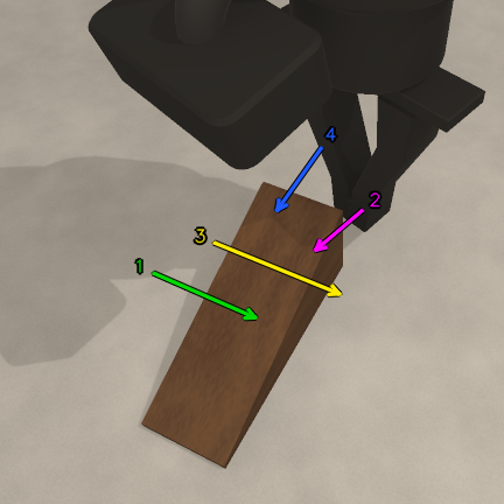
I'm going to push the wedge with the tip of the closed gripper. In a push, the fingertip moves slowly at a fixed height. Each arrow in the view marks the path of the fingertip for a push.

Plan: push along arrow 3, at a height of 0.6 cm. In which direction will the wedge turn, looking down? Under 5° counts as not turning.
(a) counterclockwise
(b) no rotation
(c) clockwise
c
